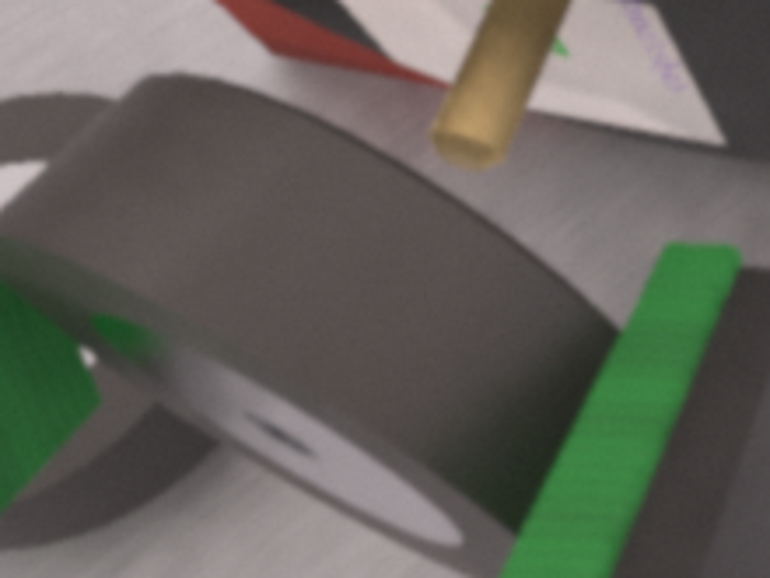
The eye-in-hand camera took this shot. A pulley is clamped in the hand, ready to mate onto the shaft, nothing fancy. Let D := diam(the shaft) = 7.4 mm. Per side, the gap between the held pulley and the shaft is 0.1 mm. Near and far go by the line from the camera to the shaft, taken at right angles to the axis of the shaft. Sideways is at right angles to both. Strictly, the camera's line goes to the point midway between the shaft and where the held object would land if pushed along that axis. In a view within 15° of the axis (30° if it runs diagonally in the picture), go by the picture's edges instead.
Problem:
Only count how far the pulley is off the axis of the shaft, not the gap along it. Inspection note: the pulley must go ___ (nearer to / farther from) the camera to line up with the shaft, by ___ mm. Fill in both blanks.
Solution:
Farther from, 2.6 mm
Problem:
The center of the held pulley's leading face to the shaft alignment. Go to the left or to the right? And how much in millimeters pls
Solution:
Left, 0.6 mm
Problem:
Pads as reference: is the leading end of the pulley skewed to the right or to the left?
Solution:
Right
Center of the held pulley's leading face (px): (417, 274)
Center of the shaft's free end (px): (460, 161)
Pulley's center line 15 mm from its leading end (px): (301, 411)
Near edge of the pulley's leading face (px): (456, 193)
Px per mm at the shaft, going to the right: 10.9
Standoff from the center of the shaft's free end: 12.4 mm
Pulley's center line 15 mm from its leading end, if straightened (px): (347, 431)
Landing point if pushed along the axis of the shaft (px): (469, 156)
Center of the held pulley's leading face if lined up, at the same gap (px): (408, 277)
